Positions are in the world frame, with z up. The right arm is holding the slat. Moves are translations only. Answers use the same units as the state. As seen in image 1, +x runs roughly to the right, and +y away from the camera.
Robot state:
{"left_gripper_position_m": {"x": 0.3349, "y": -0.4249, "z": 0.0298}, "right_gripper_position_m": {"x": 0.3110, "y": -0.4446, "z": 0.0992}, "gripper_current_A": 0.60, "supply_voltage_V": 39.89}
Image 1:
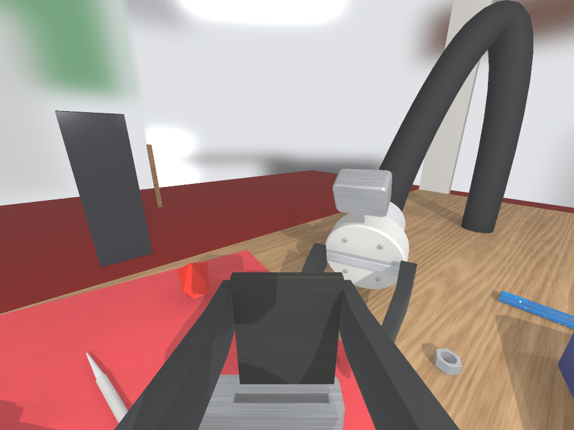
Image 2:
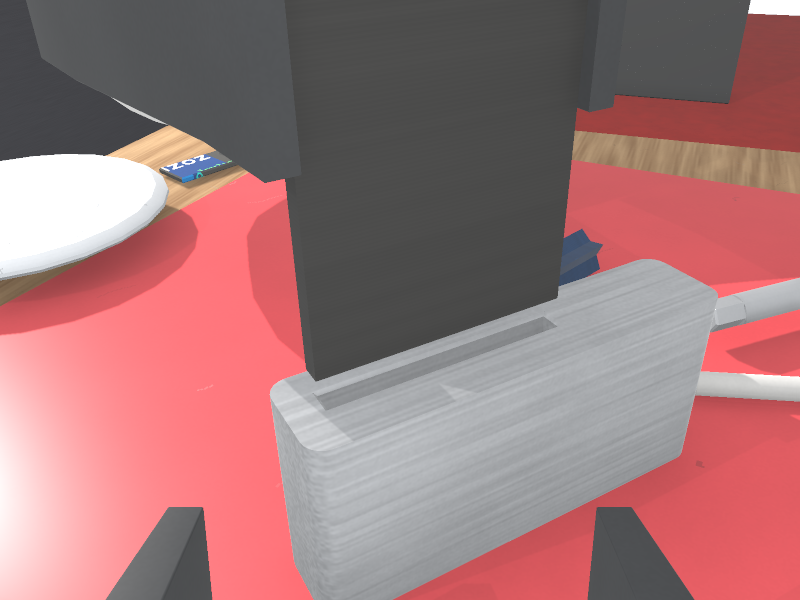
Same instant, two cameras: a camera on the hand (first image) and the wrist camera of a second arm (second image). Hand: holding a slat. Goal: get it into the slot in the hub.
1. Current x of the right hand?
0.3110

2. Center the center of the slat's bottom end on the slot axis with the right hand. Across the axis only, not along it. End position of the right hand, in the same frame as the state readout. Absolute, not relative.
{"x": 0.3079, "y": -0.4473, "z": 0.0992}
